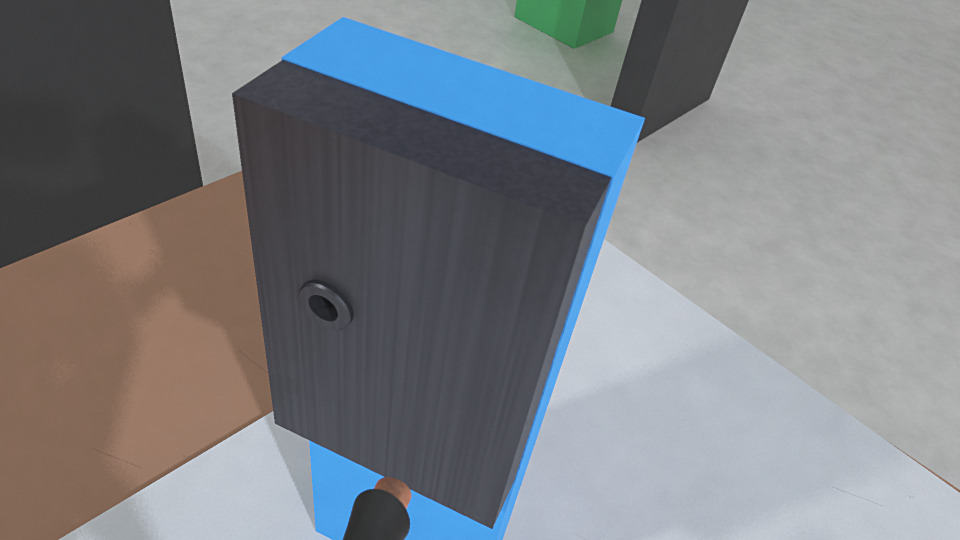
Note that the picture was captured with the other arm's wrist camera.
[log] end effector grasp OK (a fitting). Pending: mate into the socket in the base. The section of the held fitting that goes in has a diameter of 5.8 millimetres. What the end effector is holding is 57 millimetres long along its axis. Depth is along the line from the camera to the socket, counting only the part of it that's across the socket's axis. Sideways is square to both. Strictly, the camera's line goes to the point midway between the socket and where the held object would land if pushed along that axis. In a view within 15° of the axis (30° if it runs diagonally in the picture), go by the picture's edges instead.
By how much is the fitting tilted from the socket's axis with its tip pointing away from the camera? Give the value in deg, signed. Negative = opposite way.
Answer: 8
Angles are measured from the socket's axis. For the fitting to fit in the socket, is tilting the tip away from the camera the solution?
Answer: No
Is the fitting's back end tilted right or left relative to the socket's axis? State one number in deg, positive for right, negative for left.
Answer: 4
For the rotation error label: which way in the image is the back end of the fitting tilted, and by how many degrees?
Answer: Right, 4°
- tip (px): (394, 489)
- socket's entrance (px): (323, 308)
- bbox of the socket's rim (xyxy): [308, 294, 337, 321]
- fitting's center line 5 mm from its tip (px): (381, 516)
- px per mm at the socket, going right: 5.4
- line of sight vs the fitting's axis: 57°
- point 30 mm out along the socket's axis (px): (216, 431)
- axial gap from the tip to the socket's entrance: 26 mm
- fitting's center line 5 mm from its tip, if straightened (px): (378, 517)
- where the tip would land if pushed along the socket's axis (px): (464, 371)
